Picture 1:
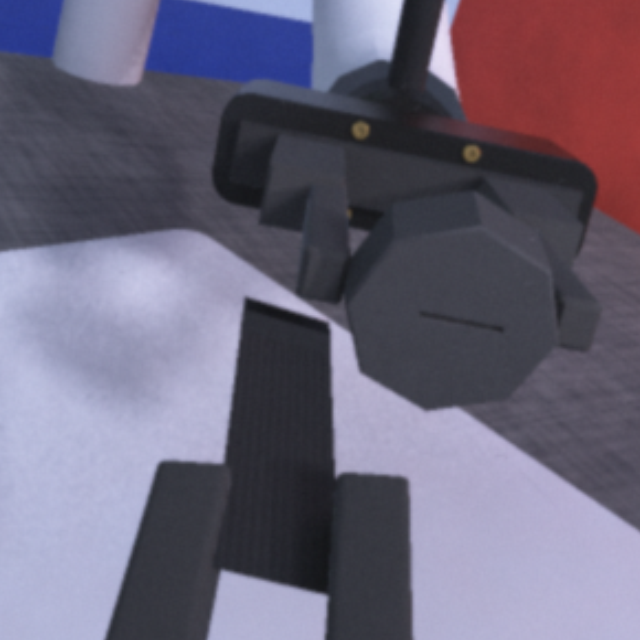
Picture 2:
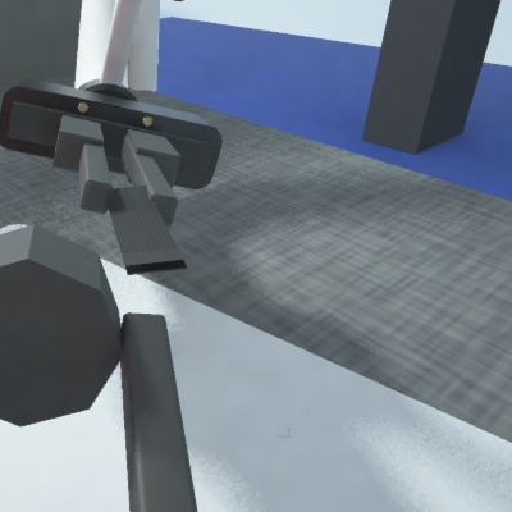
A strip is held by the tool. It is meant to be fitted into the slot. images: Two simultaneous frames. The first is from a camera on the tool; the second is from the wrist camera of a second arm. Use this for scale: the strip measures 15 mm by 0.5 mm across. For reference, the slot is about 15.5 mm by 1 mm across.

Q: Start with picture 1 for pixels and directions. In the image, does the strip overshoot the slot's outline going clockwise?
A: Yes.

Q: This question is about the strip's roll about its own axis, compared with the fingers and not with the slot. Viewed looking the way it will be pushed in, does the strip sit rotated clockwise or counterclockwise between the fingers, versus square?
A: clockwise

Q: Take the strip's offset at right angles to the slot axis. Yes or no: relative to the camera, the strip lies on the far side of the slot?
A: No

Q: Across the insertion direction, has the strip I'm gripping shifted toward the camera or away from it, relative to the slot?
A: It has shifted toward the camera.

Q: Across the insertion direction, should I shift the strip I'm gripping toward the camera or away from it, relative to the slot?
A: I should shift it away from the camera.

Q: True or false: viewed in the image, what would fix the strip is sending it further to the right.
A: True

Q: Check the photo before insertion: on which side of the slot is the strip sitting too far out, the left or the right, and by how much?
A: The left, 30.0 mm

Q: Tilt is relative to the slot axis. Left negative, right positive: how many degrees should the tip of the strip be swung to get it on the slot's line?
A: 3°

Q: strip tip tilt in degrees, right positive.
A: -3
